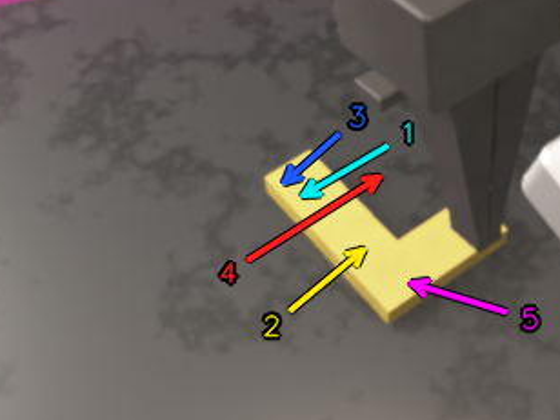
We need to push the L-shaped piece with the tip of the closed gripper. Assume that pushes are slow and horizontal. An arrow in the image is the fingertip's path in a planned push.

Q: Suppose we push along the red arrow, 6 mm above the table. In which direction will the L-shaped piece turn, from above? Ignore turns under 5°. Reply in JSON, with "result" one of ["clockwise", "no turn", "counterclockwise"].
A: {"result": "clockwise"}

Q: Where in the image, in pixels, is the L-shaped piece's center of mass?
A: (380, 236)

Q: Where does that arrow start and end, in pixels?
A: From (248, 259) to (379, 177)
